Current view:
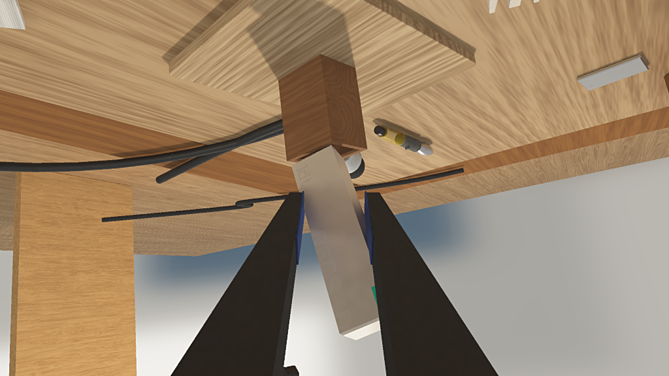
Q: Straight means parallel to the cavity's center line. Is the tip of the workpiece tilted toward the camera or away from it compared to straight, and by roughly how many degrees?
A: Away from the camera, 18.6°

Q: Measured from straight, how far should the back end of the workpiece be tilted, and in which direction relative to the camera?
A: 18.6°, away from the camera

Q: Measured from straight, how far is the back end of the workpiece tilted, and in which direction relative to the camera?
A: 18.6°, toward the camera

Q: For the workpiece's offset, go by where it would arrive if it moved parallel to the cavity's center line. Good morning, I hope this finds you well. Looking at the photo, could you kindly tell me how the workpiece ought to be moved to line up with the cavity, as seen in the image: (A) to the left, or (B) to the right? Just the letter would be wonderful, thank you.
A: B

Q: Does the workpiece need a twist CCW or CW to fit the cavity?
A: It needs a 23.3° twist CCW.

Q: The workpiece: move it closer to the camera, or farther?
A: Farther

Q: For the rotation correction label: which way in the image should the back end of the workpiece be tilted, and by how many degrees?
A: Left, 9.2°

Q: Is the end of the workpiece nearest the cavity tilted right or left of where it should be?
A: left

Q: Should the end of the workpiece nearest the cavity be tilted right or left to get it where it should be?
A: right

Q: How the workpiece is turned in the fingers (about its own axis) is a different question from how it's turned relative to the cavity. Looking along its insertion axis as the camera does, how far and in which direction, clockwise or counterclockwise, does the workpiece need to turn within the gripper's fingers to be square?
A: It needs to turn 25.0° clockwise in the fingers.
